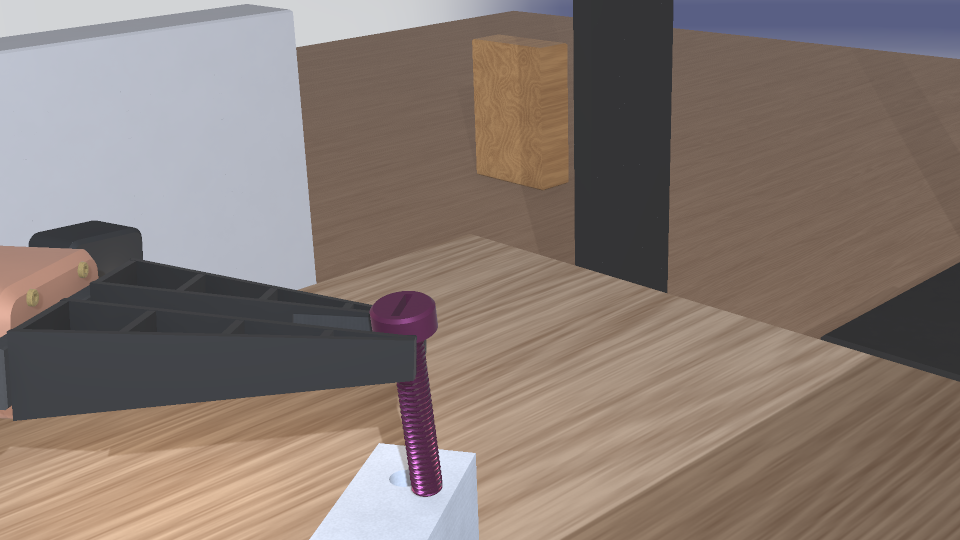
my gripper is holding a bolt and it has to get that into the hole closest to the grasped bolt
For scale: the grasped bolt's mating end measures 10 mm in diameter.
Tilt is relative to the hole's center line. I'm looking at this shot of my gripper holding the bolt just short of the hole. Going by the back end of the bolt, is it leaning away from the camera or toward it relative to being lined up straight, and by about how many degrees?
Toward the camera, 7°
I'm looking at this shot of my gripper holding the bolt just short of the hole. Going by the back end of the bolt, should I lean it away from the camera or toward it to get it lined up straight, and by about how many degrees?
Away from the camera, 7°
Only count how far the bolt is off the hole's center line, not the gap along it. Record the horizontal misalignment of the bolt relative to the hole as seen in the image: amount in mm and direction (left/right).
6.6 mm right
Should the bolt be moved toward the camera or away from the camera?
away from the camera
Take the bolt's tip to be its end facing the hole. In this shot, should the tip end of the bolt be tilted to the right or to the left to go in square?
It should be tilted to the left.
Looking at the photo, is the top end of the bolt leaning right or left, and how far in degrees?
Left, 4°
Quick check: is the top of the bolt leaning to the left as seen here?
Yes.
